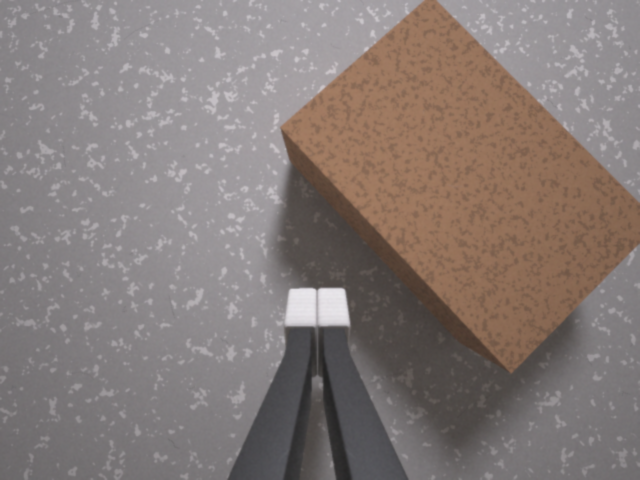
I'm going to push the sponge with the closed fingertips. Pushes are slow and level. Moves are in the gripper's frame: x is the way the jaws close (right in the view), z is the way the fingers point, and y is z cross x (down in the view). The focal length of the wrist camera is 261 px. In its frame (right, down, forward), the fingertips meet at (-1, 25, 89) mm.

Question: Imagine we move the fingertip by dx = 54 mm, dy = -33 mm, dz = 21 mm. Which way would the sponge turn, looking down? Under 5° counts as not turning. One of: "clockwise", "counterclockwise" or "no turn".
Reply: counterclockwise
